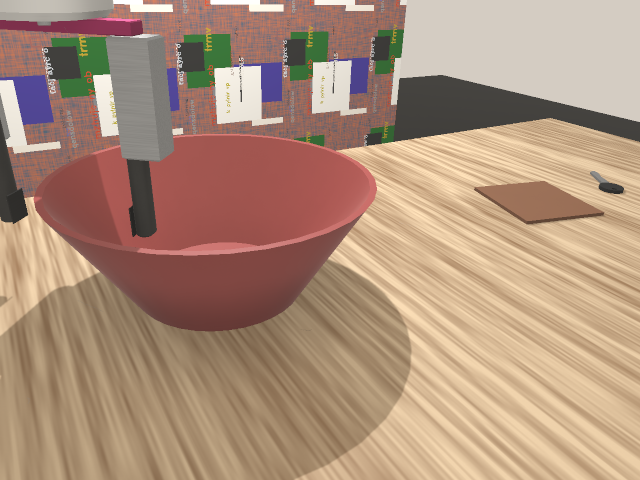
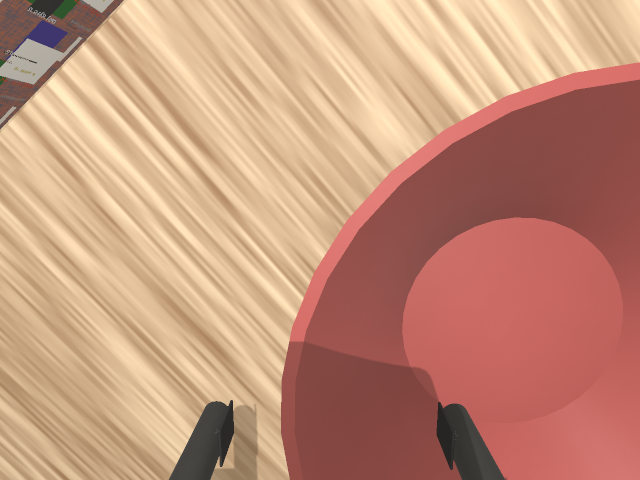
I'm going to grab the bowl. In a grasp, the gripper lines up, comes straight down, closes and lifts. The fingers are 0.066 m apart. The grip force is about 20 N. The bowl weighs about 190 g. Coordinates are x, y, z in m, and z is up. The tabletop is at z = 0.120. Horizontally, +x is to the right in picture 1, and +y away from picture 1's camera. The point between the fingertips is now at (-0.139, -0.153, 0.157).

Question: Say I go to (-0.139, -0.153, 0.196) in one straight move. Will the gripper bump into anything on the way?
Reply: No.
